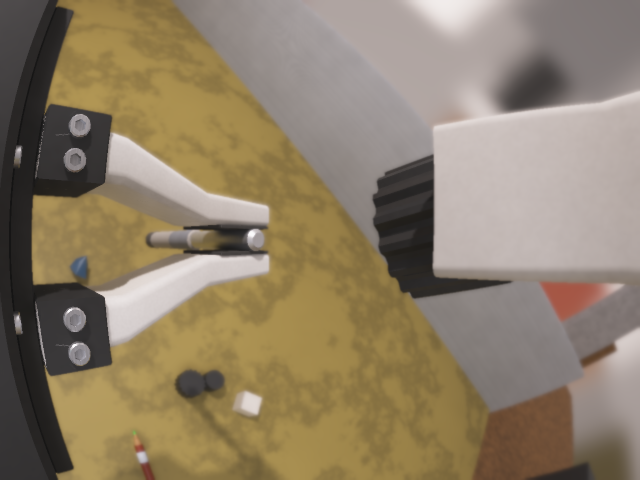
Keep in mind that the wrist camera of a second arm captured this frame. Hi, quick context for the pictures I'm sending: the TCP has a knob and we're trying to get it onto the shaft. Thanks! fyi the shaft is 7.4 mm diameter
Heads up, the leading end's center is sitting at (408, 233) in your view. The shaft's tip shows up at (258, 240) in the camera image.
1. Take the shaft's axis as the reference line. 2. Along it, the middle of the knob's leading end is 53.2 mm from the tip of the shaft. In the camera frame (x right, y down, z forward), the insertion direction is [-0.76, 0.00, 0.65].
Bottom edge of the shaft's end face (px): (258, 247)
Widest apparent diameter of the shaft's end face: 15 px
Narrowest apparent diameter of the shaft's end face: 11 px
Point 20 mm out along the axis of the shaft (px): (301, 240)
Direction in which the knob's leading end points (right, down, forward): [-0.74, 0.21, 0.64]
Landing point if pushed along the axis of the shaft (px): (258, 235)
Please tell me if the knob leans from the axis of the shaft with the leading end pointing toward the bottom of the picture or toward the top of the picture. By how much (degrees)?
12° down
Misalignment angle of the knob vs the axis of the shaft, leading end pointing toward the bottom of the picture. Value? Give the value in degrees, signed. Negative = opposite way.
12
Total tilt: 12°
